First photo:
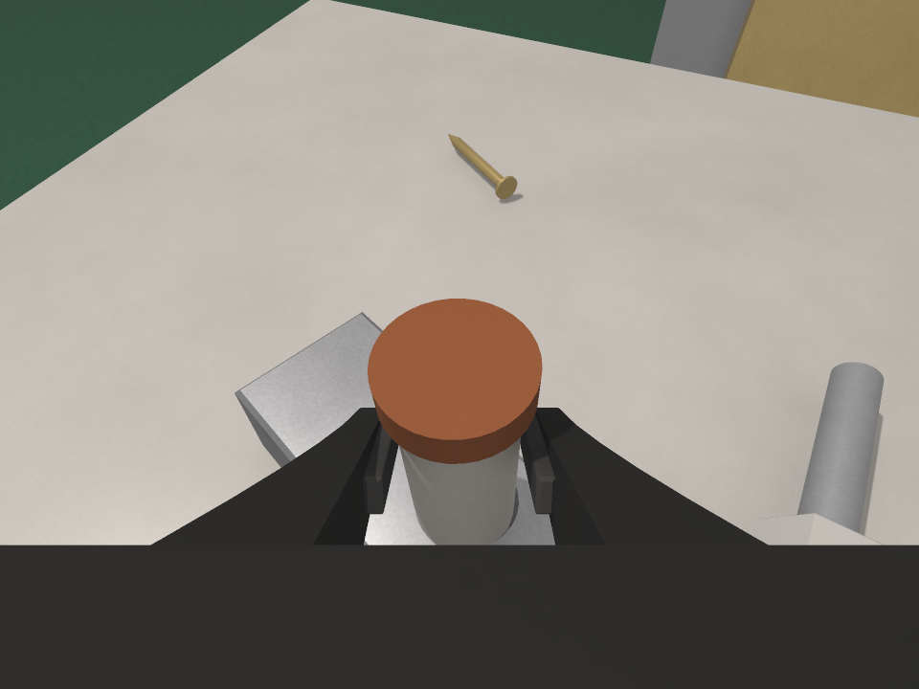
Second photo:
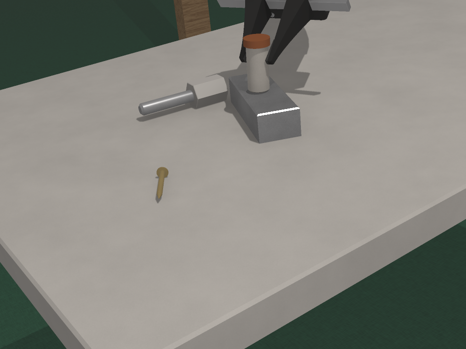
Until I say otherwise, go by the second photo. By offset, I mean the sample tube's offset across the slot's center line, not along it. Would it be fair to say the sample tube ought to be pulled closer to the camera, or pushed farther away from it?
pulled
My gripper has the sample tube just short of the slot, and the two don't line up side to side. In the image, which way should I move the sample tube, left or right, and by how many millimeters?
Left, 1.5 mm
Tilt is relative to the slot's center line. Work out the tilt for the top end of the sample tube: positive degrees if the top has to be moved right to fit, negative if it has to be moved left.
-2°
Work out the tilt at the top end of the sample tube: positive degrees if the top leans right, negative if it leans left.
+2°
